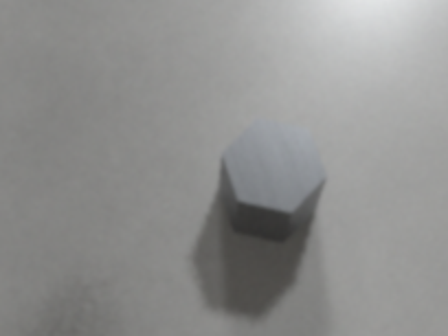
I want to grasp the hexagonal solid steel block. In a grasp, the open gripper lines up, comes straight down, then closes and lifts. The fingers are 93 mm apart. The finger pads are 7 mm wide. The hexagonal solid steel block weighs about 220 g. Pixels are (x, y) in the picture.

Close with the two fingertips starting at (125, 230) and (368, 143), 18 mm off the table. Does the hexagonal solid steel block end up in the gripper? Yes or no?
Yes
